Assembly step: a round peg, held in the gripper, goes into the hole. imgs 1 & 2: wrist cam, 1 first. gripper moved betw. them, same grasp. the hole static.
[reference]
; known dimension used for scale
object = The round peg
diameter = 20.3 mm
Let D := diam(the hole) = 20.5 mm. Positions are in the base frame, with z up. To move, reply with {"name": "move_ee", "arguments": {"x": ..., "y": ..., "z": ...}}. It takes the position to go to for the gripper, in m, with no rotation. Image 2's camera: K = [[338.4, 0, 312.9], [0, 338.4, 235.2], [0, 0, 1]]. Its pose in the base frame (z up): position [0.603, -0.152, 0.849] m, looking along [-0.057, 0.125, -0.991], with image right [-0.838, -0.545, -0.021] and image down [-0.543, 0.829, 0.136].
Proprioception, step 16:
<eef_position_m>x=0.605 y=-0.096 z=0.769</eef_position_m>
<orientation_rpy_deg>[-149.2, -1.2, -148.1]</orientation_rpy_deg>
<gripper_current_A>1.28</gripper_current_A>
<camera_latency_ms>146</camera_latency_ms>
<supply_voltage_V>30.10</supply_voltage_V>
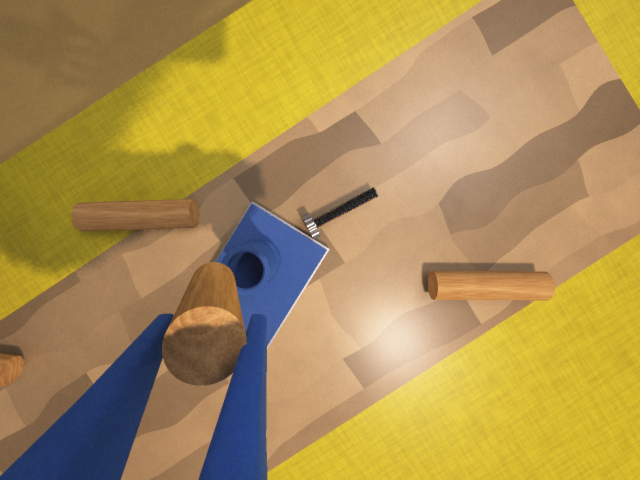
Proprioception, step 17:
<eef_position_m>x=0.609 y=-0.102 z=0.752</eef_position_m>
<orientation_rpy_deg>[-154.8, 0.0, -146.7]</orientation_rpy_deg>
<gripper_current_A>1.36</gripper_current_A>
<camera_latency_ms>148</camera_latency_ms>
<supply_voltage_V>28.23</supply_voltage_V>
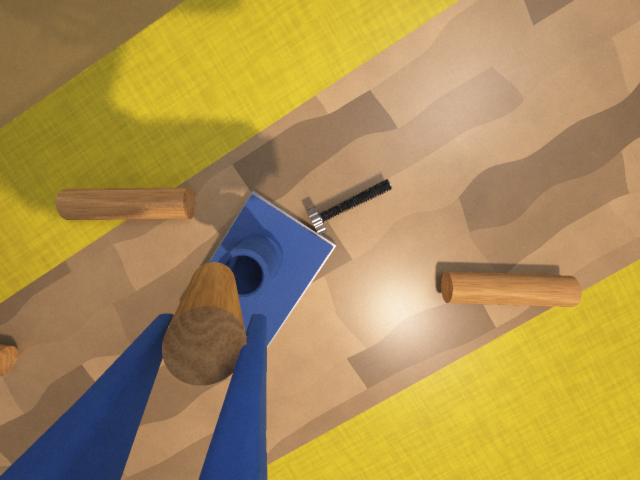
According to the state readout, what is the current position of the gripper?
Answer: x=0.609 y=-0.102 z=0.752
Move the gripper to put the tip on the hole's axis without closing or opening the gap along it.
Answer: {"name": "move_ee", "arguments": {"x": 0.600, "y": -0.109, "z": 0.752}}
